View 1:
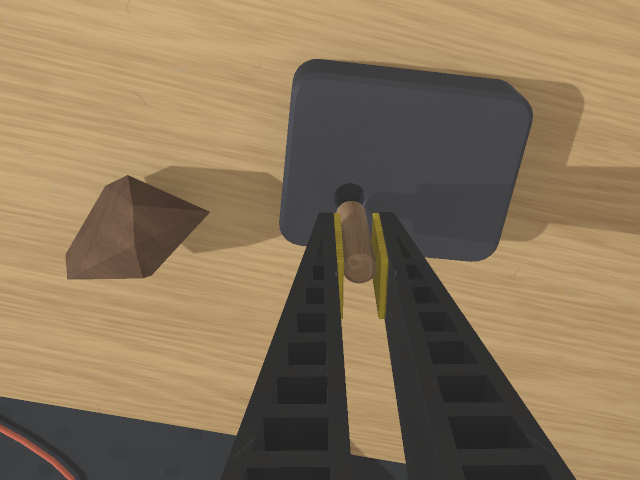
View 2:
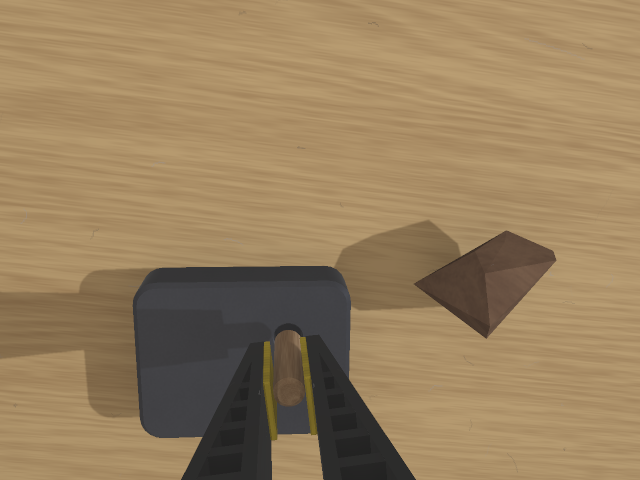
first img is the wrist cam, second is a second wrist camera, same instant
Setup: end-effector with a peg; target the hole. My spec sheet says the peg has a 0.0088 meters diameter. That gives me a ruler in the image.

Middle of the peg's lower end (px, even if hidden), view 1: (350, 212)
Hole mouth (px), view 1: (349, 198)
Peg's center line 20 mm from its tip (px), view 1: (355, 243)
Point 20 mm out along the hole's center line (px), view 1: (353, 227)
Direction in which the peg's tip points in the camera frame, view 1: [-0.03, -0.46, 0.89]
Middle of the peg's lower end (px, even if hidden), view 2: (288, 341)
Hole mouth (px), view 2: (287, 337)
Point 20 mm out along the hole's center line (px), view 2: (289, 363)
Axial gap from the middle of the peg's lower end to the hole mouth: 6.8 mm
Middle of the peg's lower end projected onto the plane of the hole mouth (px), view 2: (287, 332)
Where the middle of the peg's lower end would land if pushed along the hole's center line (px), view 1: (349, 202)

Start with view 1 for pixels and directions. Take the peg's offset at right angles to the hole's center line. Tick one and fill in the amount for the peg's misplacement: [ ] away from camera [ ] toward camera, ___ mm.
Away from camera, 1.6 mm

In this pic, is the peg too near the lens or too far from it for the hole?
Too far
